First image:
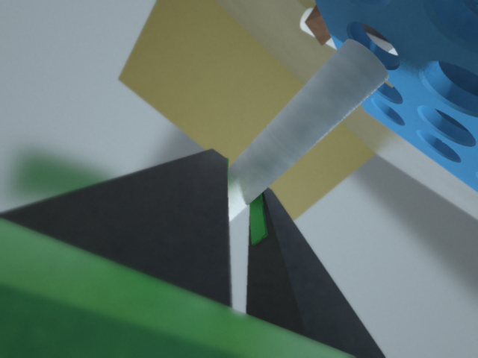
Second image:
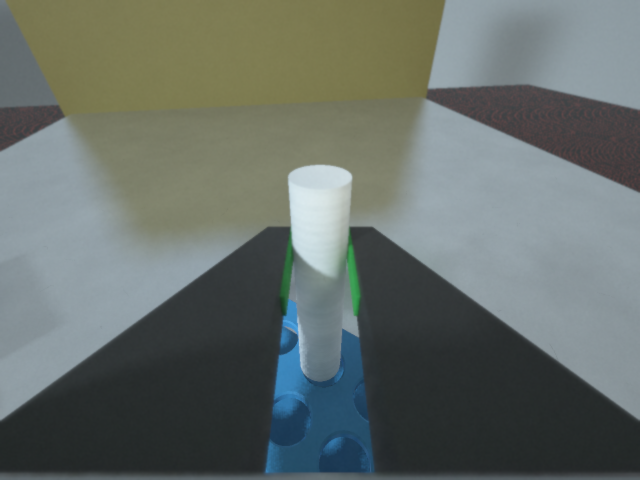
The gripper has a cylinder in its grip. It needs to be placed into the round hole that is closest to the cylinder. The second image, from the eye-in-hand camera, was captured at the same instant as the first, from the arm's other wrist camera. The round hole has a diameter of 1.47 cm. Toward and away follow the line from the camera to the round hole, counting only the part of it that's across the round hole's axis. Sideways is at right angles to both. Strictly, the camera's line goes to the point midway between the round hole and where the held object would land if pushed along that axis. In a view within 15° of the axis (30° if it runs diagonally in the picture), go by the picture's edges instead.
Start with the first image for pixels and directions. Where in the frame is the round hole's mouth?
(371, 47)
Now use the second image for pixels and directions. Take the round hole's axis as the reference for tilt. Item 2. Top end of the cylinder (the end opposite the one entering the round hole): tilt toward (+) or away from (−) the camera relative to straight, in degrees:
-3°
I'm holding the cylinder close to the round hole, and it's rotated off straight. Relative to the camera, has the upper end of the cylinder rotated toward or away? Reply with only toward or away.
away
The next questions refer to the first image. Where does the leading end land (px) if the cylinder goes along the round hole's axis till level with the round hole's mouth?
(375, 51)
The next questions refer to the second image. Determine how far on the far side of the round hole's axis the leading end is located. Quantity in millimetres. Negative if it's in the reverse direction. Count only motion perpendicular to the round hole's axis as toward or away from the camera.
0
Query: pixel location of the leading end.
(320, 362)
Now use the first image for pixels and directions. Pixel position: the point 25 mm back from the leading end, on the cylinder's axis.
(291, 133)
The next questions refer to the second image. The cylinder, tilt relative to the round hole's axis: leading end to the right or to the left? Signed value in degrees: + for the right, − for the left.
0
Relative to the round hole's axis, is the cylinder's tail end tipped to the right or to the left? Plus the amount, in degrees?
0 degrees
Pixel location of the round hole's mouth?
(323, 364)
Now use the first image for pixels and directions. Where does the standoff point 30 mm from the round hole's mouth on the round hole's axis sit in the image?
(283, 139)
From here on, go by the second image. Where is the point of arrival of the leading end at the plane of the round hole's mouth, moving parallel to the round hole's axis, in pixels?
(320, 365)
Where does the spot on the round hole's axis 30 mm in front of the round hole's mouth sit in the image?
(324, 311)
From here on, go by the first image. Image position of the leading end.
(366, 60)
